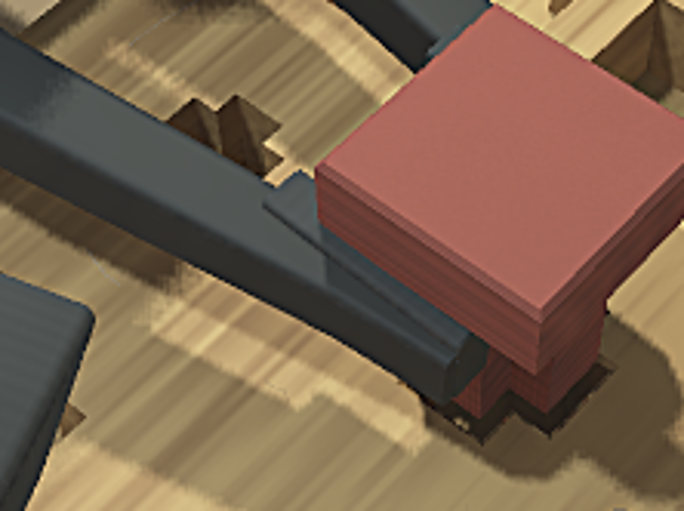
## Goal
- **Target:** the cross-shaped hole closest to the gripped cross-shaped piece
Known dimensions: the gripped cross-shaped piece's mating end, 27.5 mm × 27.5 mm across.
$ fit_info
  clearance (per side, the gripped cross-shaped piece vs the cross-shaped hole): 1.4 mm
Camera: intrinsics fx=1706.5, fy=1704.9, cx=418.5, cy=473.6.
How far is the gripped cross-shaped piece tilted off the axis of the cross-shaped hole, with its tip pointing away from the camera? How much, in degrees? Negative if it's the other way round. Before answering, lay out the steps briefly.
If it were straight, the gripped cross-shaped piece would be seen about 33° from end-on
It's seen about 33° from end-on
Its rear end leans 33 - 33 = 0°
Answer: 0
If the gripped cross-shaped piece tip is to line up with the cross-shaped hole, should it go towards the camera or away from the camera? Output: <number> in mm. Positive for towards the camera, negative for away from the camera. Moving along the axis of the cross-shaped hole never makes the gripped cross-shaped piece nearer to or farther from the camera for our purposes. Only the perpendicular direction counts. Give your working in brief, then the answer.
Tip at [502, 338], cross-shaped hole at [504, 347]
Gap along the axis ≈ 1.7 mm
Pushed straight in, it lands at [502, 344]
Its miss has a component of 2.6 px away from the camera
Scale that way ≈ 5.34 px/mm
Offset = 2.6 / 5.34 = 0.5 mm
Answer: 0.5
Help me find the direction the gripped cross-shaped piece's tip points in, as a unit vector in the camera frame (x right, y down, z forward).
[0.00, 0.48, 0.88]
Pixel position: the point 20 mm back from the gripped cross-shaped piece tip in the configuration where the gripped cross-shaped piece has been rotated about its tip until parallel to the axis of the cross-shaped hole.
[508, 263]
